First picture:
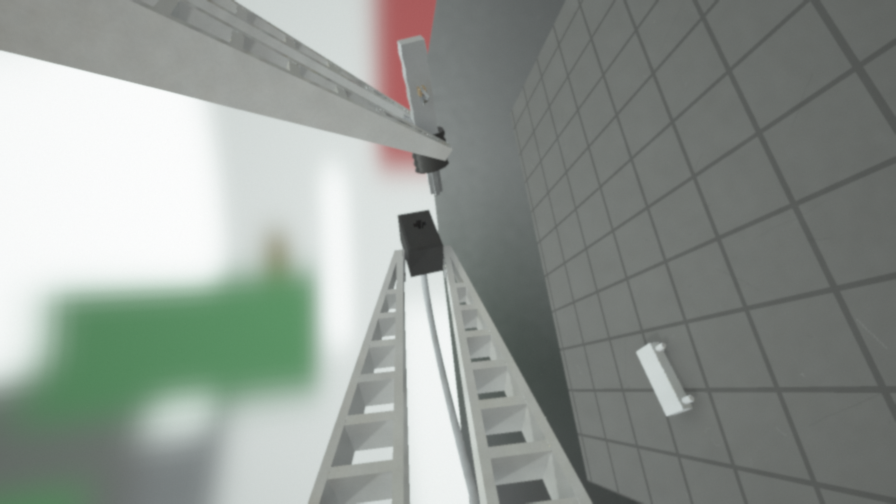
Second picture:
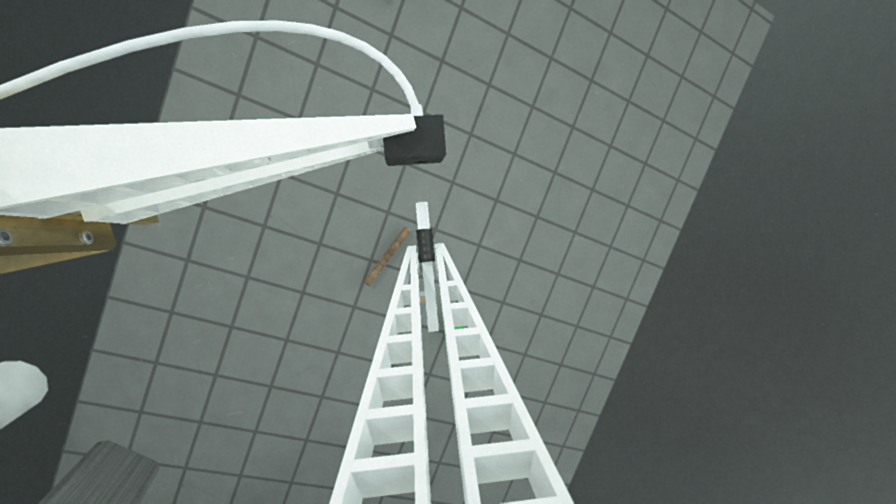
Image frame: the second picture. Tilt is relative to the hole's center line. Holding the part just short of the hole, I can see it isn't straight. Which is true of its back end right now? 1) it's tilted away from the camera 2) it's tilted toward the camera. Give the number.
2
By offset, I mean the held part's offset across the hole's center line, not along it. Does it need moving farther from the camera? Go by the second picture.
No.
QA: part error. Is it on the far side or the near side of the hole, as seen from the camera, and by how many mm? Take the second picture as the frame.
Far side, 7 mm
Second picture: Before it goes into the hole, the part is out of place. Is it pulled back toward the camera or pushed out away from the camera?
Pushed out
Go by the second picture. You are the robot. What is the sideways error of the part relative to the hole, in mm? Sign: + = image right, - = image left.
-1 mm
